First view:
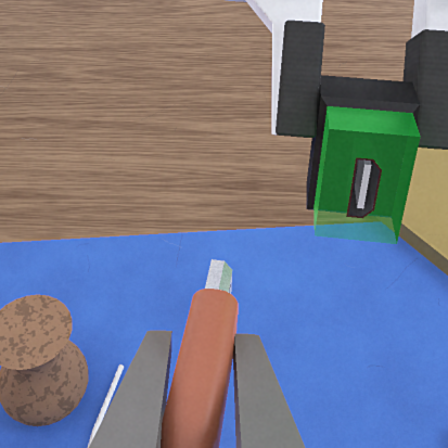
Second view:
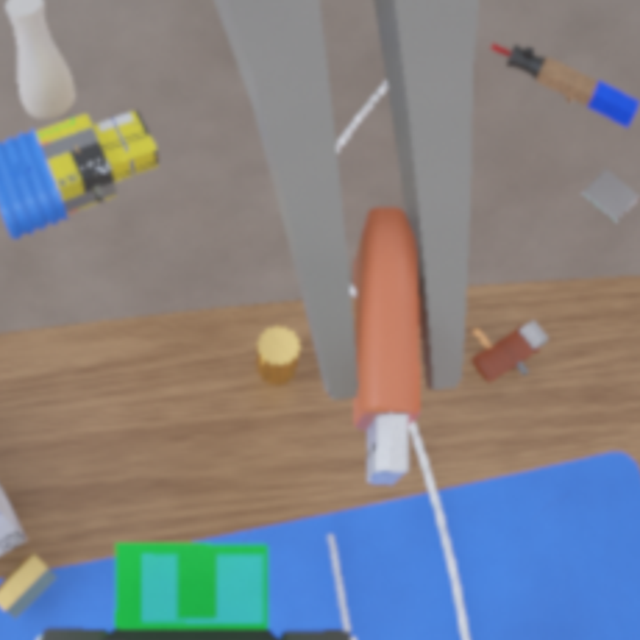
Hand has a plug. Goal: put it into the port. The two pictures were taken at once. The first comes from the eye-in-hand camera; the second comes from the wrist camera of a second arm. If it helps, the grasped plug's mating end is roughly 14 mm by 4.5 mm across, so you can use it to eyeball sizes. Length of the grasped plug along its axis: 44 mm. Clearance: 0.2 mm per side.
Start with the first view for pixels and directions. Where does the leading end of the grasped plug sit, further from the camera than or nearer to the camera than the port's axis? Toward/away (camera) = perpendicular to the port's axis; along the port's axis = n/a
Further

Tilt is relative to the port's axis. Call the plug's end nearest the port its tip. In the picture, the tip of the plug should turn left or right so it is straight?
left

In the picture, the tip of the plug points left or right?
right

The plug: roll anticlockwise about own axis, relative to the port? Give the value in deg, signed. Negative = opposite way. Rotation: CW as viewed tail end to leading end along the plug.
0.0
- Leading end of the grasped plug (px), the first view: (221, 284)
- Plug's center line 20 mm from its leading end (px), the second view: (385, 355)
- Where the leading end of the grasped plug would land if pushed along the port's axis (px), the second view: (387, 555)
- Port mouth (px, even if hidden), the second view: (197, 549)
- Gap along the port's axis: 12.1 mm

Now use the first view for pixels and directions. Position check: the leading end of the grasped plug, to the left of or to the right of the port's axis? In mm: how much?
29.6 mm left

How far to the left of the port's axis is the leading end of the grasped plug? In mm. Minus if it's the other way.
29.6
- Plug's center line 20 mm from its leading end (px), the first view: (206, 361)
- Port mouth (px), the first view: (364, 189)
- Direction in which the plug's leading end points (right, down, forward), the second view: [-0.03, 0.98, -0.18]
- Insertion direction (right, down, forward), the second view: [0.00, 0.99, -0.16]
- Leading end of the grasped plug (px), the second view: (385, 478)
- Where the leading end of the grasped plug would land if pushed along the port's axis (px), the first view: (227, 247)

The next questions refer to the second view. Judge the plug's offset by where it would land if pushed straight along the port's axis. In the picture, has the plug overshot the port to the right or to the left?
It has overshot to the right.

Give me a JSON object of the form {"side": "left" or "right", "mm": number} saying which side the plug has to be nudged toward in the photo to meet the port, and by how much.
{"side": "left", "mm": 26.9}
